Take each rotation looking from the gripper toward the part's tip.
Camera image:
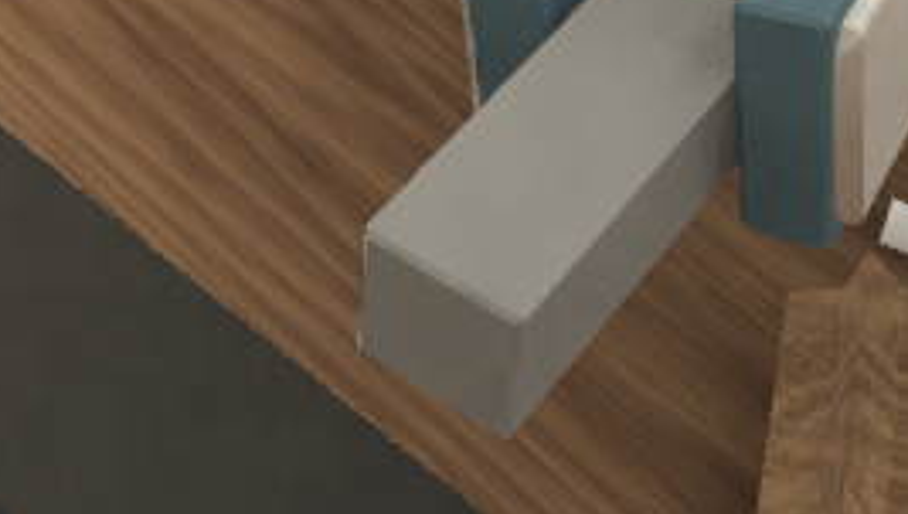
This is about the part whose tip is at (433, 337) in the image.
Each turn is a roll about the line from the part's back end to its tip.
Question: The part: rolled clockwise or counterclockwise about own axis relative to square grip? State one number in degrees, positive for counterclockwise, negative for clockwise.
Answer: +11
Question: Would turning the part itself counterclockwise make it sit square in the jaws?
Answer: no
